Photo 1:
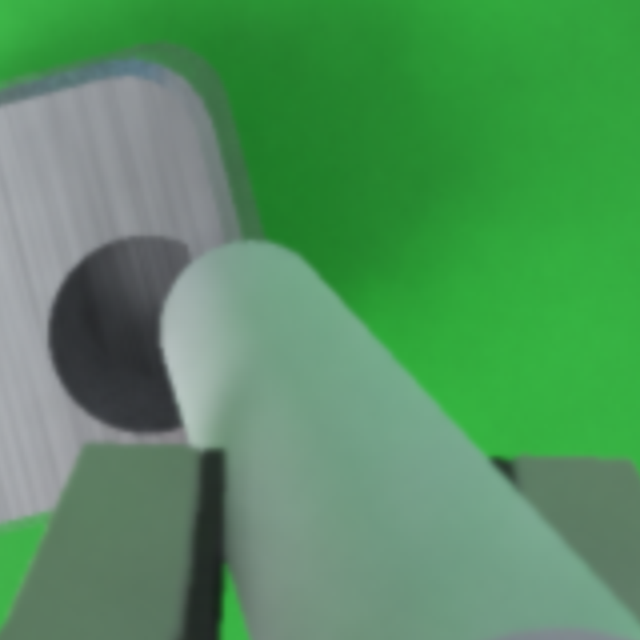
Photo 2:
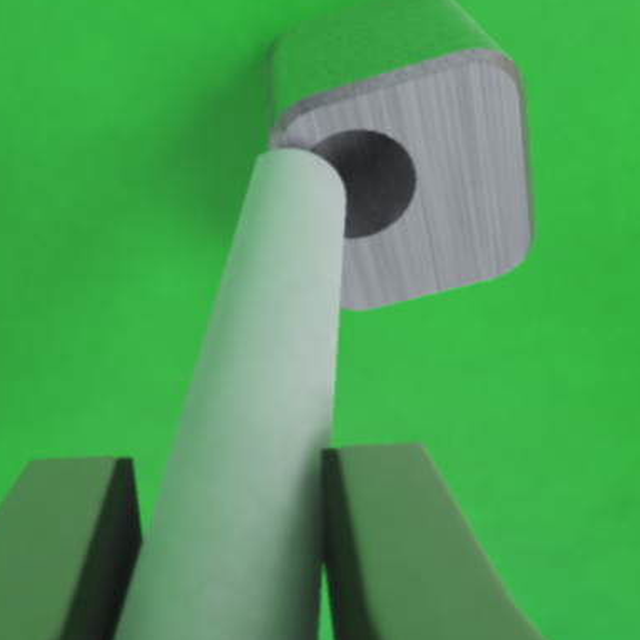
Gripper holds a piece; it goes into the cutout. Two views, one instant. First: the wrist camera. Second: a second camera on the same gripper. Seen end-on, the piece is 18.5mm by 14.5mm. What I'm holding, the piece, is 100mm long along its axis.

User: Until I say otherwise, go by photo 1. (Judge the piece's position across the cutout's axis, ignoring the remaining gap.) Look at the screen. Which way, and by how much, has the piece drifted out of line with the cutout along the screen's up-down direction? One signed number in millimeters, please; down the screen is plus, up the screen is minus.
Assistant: -1 mm

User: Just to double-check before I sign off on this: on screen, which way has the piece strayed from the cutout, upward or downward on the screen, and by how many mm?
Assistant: Upward, 1 mm

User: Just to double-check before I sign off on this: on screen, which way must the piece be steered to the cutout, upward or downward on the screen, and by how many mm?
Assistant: Downward, 1 mm

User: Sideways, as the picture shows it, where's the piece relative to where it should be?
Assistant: Too far right

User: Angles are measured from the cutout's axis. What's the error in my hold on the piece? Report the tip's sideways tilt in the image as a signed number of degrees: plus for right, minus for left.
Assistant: -9°

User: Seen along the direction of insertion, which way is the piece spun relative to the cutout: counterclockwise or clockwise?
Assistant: It's spun clockwise.

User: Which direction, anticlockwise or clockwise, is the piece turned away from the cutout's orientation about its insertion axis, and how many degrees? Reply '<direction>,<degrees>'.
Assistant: clockwise,16
